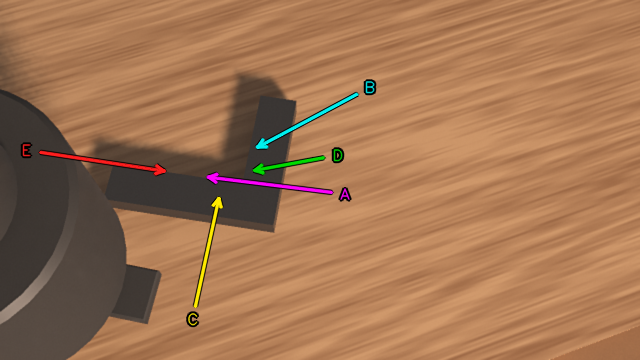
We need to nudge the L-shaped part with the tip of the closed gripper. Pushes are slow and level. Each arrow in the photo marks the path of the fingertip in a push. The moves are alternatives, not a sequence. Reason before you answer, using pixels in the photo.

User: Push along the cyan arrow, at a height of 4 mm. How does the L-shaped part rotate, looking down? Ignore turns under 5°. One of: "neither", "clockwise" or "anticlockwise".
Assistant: Center of mass: [222, 178]
Path: [356, 94] to [257, 147]
Looking along the push, its line passes 6 mm right of the center of mass.
Pushing on the right turns it counterclockwise.
Answer: anticlockwise

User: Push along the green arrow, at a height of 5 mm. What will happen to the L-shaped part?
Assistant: Center of mass: [222, 178]
Path: [323, 157] to [254, 170]
Looking along the push, its line passes 1 mm right of the center of mass.
That leaves almost no lever to turn it.
Answer: It slides along with almost no turn.
